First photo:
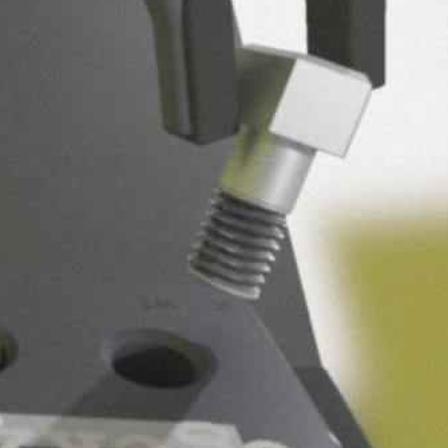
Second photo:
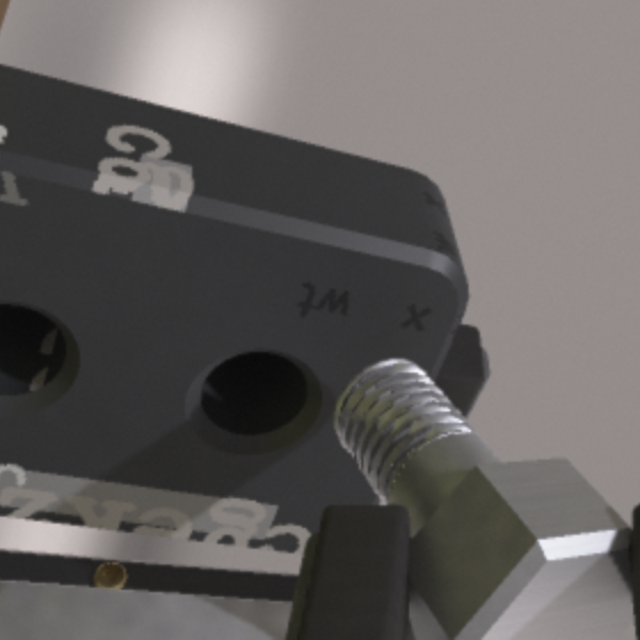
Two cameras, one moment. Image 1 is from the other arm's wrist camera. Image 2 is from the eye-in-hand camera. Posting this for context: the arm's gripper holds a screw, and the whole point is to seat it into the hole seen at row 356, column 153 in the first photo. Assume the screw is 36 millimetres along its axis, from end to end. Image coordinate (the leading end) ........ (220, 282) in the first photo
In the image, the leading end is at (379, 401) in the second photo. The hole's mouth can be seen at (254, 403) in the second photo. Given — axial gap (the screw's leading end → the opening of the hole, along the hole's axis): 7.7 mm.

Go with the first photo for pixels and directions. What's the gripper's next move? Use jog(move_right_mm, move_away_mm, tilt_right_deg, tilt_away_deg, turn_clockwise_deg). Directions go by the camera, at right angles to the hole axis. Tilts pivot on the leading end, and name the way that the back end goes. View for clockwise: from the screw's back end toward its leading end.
jog(-8.7, -11.9, -15, -13, 0)
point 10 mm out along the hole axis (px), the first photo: (158, 294)
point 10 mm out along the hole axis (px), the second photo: (254, 463)
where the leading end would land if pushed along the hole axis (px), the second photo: (373, 358)
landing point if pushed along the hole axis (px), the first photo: (215, 326)
